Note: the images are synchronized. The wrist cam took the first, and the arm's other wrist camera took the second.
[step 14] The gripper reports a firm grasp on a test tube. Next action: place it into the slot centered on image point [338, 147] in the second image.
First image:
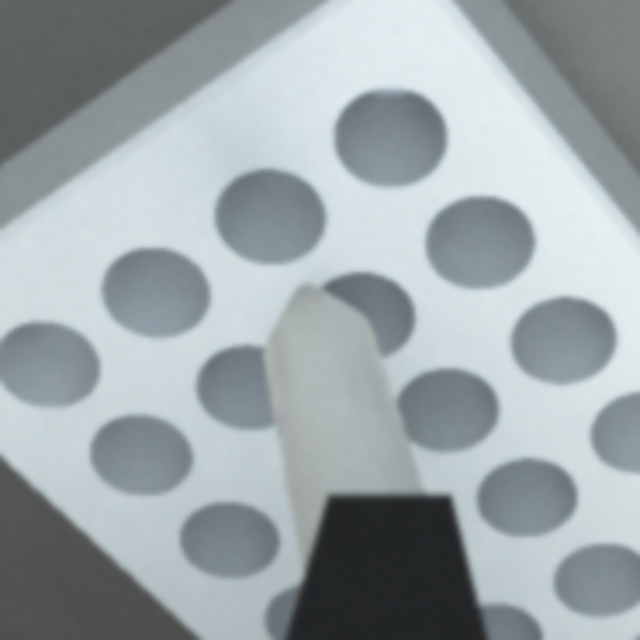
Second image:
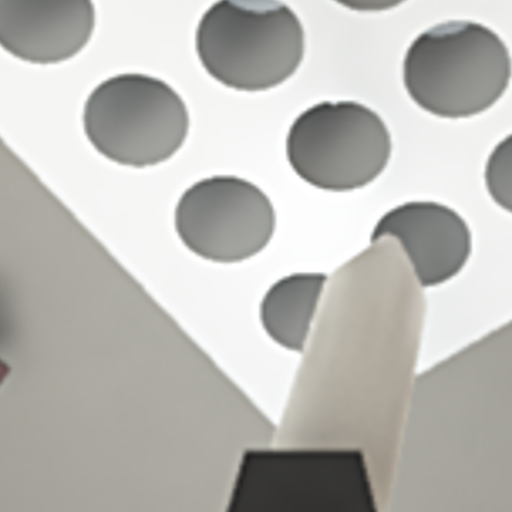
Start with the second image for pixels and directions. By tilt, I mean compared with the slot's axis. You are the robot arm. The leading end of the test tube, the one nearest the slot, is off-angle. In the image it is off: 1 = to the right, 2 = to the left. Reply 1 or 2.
1
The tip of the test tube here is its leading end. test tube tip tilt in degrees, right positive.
12
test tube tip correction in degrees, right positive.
-12
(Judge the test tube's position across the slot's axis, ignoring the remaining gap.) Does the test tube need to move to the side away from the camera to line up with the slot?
No
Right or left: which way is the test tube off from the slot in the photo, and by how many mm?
Right, 6.0 mm
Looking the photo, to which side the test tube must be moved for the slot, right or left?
Left
